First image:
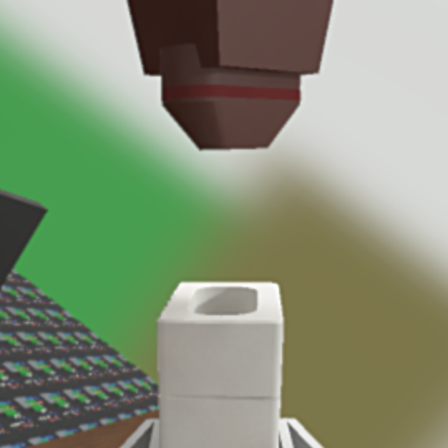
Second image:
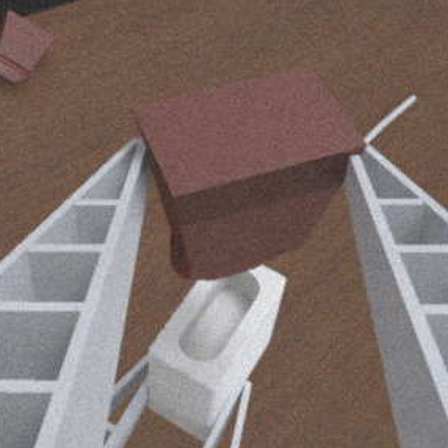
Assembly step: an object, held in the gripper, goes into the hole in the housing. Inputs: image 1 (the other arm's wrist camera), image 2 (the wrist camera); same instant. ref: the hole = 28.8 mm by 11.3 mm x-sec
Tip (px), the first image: (234, 149)
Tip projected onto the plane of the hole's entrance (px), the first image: (232, 300)

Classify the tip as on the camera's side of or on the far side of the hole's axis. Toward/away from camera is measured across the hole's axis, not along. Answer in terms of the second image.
Camera's side

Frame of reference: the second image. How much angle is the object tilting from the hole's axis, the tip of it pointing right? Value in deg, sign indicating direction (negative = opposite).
+1
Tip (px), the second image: (230, 265)

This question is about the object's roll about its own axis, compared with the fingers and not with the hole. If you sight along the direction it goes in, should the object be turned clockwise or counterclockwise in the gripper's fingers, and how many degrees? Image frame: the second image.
Clockwise, 23 degrees

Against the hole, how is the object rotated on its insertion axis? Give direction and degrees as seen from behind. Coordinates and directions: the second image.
Clockwise 38°
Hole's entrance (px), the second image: (220, 312)
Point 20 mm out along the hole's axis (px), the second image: (227, 267)
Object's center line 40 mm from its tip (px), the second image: (246, 137)
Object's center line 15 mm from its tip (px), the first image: (233, 42)

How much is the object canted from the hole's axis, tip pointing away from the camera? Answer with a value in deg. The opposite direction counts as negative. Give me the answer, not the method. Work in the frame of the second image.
0

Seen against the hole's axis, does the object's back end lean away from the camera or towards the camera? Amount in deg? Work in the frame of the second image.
0°

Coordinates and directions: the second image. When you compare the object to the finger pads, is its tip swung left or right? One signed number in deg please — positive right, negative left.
-5
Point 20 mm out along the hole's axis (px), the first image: (225, 174)
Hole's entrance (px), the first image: (224, 299)
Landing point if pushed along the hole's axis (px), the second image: (222, 319)
